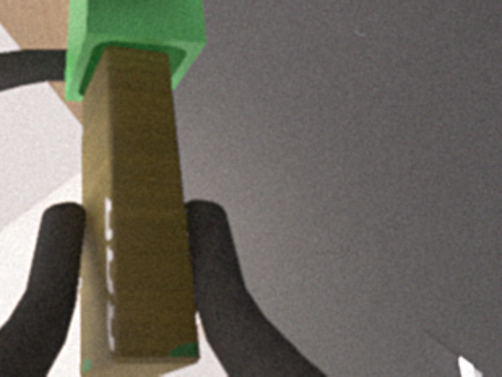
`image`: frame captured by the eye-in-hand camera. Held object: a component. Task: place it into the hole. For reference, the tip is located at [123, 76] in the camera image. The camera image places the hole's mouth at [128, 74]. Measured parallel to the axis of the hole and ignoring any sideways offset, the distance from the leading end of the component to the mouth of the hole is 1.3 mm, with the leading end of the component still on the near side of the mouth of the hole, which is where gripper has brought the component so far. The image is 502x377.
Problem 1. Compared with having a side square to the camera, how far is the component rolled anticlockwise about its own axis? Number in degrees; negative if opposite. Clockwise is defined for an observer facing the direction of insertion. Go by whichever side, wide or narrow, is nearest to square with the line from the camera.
-17
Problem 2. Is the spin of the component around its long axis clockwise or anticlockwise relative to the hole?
Clockwise
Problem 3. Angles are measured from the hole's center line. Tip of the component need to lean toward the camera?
Yes
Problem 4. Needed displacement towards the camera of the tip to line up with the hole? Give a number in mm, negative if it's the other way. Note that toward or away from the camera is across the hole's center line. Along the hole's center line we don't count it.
-2
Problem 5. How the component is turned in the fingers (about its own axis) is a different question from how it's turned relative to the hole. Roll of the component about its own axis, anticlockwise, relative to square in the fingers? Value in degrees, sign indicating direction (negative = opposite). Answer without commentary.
-17
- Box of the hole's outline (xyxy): [75, 39, 192, 103]
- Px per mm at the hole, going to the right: 5.0
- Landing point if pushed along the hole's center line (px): [123, 70]
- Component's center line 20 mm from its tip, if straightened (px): [124, 180]
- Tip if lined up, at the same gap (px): [128, 80]
